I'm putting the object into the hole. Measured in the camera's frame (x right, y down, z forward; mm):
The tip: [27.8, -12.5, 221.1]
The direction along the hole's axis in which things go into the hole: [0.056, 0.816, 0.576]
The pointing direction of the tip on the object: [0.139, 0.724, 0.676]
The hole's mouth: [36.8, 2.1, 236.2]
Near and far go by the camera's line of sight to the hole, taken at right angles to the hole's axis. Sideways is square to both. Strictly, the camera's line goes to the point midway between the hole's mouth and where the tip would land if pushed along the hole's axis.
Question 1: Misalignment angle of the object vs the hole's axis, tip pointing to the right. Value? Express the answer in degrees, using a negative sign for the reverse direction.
3.8

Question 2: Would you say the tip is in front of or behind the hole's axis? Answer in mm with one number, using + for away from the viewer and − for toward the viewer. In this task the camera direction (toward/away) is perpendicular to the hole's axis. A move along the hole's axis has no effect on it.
-5.0

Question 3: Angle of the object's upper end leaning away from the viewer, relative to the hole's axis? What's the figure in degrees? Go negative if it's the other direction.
-8.4

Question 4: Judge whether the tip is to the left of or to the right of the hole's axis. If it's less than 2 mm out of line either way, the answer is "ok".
left
